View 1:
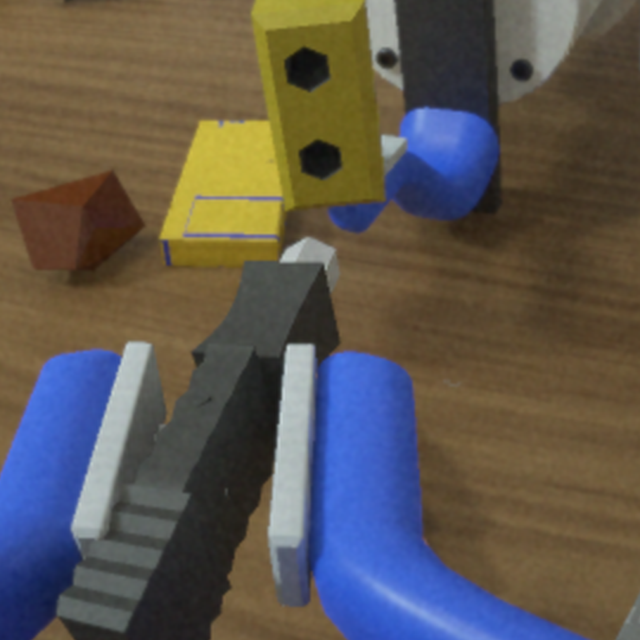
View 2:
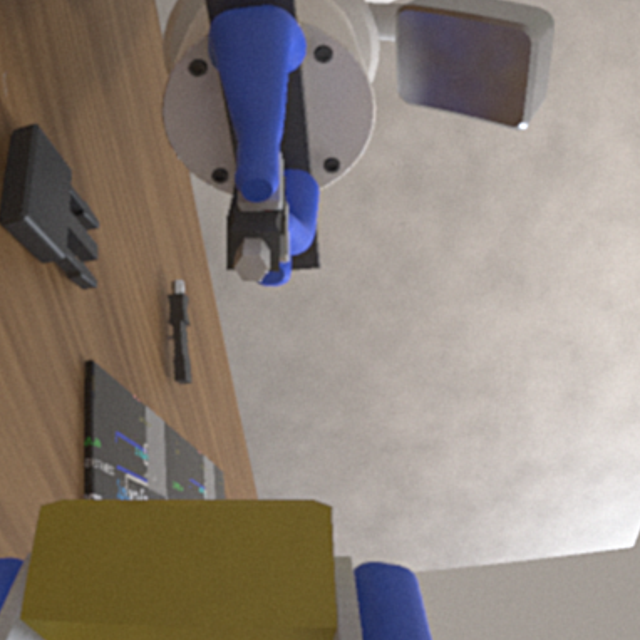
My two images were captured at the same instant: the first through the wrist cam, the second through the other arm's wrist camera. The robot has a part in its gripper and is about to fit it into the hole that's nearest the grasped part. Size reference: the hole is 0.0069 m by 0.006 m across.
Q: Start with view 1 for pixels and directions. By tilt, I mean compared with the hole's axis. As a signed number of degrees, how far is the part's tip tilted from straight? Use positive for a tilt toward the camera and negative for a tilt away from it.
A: +3°
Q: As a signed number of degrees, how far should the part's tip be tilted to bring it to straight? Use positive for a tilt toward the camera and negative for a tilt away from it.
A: -3°
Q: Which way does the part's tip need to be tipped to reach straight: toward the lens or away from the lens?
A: Away from the lens, by 3°.
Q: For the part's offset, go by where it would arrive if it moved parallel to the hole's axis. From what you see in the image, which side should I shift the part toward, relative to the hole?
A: The left
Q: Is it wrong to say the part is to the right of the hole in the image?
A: No
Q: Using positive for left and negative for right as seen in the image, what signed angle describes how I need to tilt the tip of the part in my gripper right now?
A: 14°
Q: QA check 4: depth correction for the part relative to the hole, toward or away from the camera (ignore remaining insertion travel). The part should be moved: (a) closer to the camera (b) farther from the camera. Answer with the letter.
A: a
